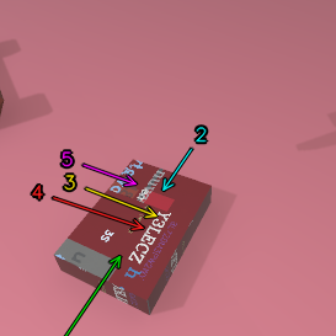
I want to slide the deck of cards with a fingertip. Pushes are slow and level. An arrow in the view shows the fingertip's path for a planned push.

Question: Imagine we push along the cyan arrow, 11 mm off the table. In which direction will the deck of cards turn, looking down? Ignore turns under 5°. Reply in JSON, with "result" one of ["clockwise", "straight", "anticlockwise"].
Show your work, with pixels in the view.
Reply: The push goes from (191, 149) to (163, 189).
In the view, it goes mostly down.
The center of mass is at (140, 225).
The push's line passes through the center of mass.
Pushing down, through the center of mass, slides it with almost no turn.
Answer: {"result": "straight"}
